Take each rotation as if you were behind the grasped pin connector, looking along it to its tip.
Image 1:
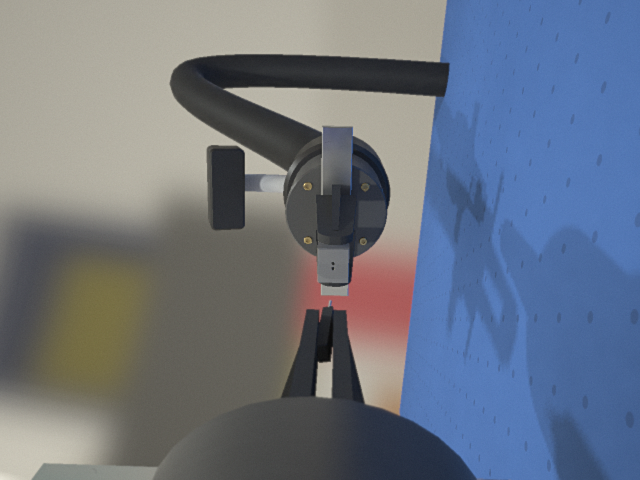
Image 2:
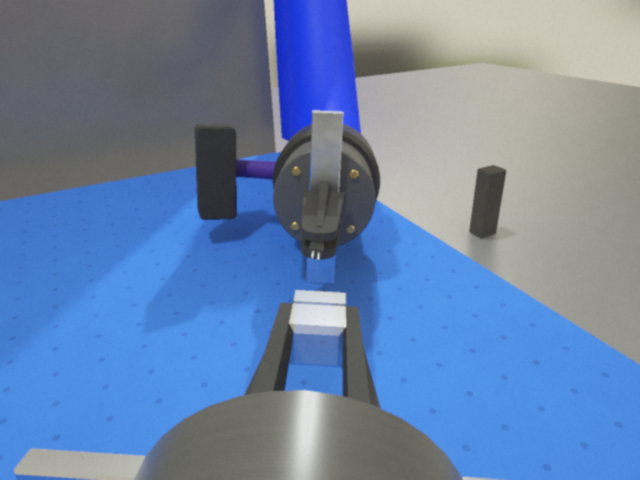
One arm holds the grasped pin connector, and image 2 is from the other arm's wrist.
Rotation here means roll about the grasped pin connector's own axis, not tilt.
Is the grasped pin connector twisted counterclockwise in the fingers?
Yes
